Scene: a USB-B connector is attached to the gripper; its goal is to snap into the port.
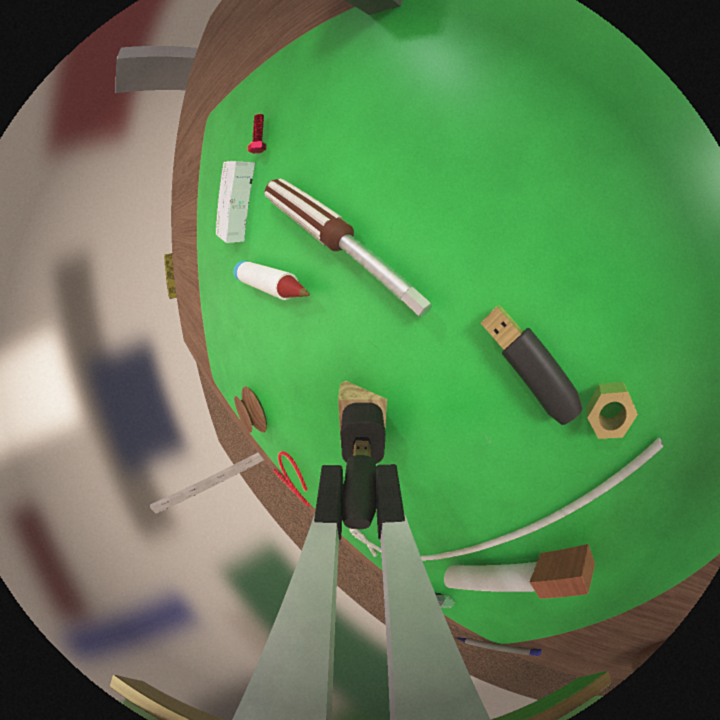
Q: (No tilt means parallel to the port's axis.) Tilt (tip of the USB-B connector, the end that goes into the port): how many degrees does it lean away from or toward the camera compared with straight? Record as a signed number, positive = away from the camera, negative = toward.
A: 3°
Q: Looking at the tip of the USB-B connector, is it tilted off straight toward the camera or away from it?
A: Away
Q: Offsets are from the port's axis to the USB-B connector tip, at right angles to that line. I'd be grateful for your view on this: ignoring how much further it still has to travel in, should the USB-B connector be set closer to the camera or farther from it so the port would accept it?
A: closer
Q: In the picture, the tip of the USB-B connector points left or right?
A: right
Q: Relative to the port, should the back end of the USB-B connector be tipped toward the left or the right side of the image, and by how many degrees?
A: Toward the right side, 3 degrees
